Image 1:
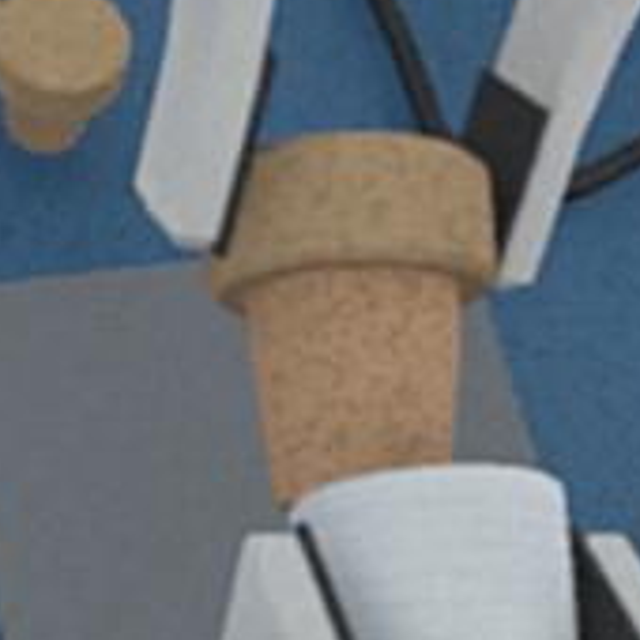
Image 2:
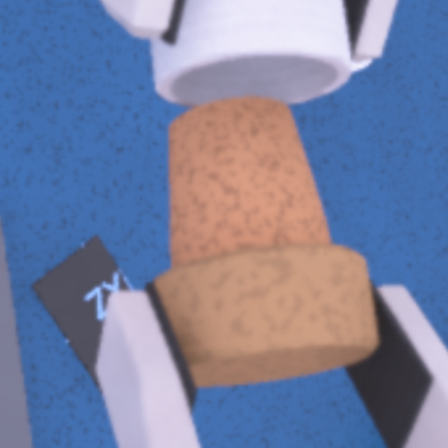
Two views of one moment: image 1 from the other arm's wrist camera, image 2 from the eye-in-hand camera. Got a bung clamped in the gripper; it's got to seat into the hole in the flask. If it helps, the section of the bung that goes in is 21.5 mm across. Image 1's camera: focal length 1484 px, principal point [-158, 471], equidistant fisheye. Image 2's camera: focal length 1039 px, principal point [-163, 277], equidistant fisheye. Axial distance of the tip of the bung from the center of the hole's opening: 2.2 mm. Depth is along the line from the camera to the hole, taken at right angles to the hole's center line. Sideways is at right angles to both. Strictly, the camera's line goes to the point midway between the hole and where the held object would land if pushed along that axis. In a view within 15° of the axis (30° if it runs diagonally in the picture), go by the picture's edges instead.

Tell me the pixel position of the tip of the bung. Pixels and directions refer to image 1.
[361, 505]
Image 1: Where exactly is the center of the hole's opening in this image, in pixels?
[426, 500]
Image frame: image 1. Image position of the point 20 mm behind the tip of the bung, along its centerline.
[353, 308]
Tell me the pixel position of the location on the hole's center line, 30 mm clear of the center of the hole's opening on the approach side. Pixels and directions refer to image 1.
[394, 203]
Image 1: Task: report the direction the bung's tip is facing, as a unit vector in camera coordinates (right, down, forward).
[-0.01, 0.99, -0.12]
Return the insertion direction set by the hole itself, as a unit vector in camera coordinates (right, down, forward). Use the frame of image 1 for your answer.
[-0.01, 0.97, -0.26]
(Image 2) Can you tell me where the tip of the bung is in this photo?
[229, 122]
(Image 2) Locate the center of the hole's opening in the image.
[254, 83]
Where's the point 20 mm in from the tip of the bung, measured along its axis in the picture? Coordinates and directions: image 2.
[252, 263]
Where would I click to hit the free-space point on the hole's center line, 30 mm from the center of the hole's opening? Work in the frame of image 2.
[274, 319]
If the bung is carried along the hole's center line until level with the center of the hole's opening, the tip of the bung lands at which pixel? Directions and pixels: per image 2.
[228, 107]
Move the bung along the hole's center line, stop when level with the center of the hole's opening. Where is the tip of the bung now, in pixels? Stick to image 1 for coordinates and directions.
[362, 527]
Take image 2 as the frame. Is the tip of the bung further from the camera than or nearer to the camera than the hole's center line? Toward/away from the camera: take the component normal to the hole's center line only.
Further
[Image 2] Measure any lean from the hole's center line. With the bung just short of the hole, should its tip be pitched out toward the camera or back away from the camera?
Out toward the camera
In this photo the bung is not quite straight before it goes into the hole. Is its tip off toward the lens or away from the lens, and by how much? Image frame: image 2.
Away from the lens, 6.5°
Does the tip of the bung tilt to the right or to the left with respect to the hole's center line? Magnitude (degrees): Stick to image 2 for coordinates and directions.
4.5° left
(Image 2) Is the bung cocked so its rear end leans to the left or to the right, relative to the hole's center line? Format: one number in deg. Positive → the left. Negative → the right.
-4.5
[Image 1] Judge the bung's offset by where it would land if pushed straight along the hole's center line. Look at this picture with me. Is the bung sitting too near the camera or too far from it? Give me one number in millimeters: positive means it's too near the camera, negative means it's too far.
-9.2 mm
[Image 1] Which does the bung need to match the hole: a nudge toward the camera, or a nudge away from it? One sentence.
It needs a nudge toward the camera.
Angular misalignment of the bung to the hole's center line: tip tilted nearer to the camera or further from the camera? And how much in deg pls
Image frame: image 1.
7.5° further
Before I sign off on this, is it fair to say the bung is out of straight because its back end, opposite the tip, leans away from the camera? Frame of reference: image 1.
No
